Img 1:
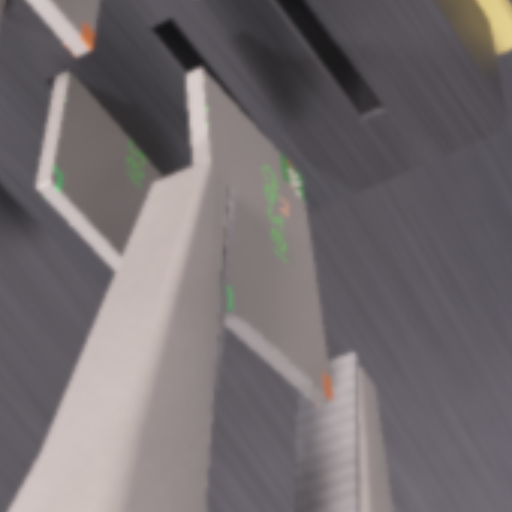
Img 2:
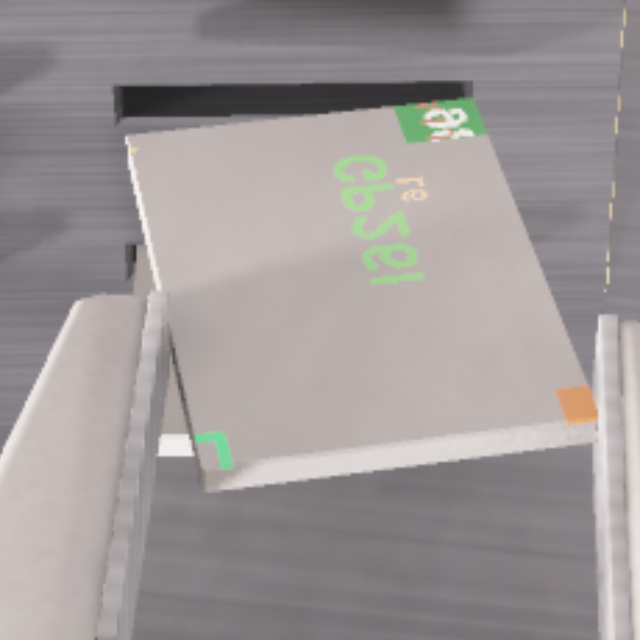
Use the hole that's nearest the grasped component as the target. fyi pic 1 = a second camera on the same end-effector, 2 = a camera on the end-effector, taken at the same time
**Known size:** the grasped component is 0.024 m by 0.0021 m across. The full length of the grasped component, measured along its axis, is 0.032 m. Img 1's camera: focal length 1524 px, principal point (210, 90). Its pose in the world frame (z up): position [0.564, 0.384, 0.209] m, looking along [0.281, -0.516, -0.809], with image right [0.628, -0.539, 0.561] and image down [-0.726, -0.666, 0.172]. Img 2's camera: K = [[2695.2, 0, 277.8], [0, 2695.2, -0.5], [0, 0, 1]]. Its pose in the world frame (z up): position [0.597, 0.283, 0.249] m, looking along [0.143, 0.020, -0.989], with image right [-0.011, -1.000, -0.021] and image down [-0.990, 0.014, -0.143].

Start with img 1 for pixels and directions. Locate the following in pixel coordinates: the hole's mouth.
(216, 95)
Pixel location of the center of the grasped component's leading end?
(246, 126)
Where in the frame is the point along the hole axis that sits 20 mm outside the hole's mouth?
(210, 207)
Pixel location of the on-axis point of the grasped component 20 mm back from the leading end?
(262, 263)
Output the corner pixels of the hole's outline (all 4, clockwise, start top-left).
(151, 31), (170, 21), (278, 155), (259, 164)
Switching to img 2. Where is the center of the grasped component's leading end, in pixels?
(301, 126)
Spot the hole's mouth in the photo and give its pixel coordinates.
(293, 104)
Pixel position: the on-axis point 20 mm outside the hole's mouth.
(292, 292)
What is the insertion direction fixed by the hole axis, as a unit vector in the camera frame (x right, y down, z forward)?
[0.01, -0.59, 0.81]
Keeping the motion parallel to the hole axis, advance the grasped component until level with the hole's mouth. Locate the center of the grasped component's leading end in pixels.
(301, 58)
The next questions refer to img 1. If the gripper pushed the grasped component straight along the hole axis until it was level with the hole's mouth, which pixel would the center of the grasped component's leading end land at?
(247, 85)
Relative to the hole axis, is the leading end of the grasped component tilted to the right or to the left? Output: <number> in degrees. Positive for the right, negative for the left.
-6
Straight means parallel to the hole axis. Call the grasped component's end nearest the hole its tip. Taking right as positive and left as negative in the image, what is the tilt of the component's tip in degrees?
-6°
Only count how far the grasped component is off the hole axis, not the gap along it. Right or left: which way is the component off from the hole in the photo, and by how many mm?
Right, 4 mm
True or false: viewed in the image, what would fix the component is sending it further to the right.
False
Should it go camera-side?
No.
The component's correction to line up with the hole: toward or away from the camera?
Away
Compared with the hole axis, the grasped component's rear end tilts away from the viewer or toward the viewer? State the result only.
Away
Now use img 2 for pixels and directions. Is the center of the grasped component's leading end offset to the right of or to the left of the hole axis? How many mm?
1 mm right
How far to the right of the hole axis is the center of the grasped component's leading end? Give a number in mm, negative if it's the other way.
1
